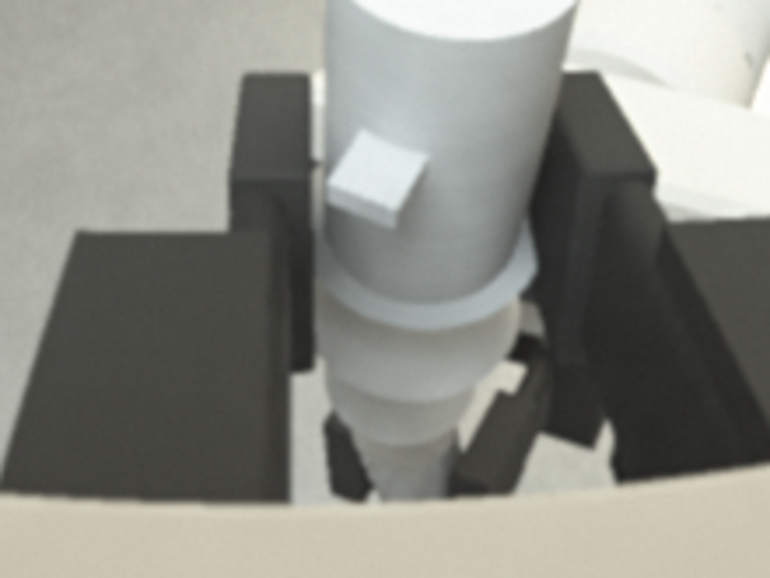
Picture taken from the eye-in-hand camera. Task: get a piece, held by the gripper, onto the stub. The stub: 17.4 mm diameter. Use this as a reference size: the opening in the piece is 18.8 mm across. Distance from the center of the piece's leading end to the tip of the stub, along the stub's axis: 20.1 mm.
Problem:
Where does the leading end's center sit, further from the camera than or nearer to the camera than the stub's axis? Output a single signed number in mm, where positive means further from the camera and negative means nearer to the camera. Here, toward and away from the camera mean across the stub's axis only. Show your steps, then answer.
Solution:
Leading end at [400, 376], stub at [403, 423]
Gap along the axis ≈ 20.1 mm
Pushed straight on, it lands at [414, 426]
Its miss has a component of 5.9 px nearer to the camera
Scale that way ≈ 5.46 px/mm
Offset = 5.9 / 5.46 = 1.1 mm
Final answer: -1.1

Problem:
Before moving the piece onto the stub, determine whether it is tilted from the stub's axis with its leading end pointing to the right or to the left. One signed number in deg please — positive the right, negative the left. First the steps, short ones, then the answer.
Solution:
Leading end at [400, 376]
50 mm back along its center line: [429, 165]
If it were straight, that would be at [345, 175]
The difference has a component of 83.1 px to the right
At about 9.39 px/mm, that's 83.1 / 9.39 = 8.8 mm
Its back end leans asin(8.8 / 50) = 10° that way, so its leading end points to the left
Final answer: -10

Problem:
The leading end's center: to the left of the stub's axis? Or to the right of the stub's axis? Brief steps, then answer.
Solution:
Leading end at [400, 376], stub at [403, 423]
Gap along the axis ≈ 20.1 mm
Pushed straight on, it lands at [414, 426]
Its miss has a component of 9.6 px to the right
Scale that way ≈ 6.06 px/mm
Offset = 9.6 / 6.06 = 1.6 mm
Final answer: right
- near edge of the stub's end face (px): [417, 470]
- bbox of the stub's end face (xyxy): [351, 377, 456, 472]
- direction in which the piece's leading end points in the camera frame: [-0.07, 0.72, 0.69]
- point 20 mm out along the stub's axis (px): [388, 373]
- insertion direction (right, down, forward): [0.11, 0.70, 0.71]
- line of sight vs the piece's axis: 27°
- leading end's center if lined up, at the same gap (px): [388, 373]
